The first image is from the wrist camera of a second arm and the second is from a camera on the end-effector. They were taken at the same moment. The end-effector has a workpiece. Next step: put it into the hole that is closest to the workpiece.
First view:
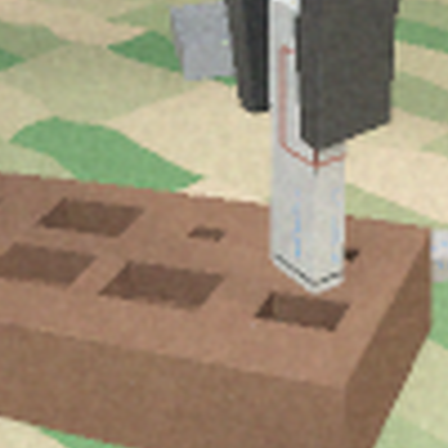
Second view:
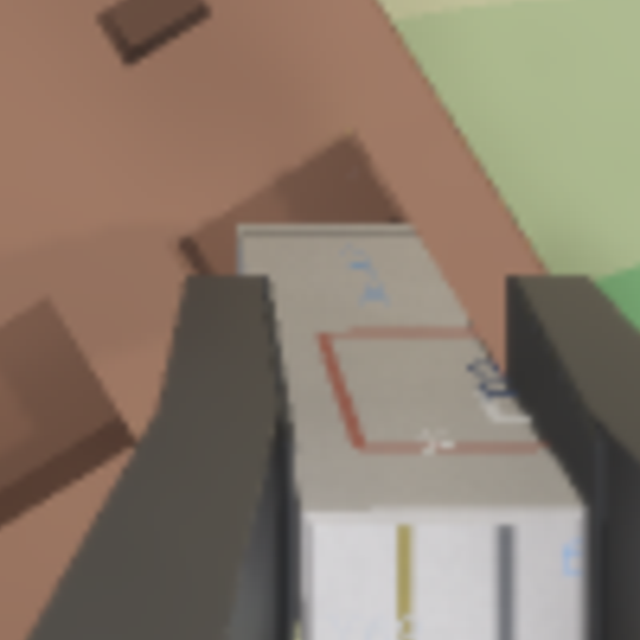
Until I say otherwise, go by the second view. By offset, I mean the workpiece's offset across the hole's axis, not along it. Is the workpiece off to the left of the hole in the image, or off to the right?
It's off to the right.
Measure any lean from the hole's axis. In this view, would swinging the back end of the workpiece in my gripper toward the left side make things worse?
No
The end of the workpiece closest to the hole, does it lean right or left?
It leans left.
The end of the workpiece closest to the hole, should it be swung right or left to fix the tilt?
It should be swung right.
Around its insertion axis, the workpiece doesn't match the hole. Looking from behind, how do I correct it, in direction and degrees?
Counter-clockwise by 32.2°
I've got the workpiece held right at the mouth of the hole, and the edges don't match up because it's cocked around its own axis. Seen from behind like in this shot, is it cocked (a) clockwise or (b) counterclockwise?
a
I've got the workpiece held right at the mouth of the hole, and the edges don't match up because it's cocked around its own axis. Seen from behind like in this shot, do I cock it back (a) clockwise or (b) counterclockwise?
b
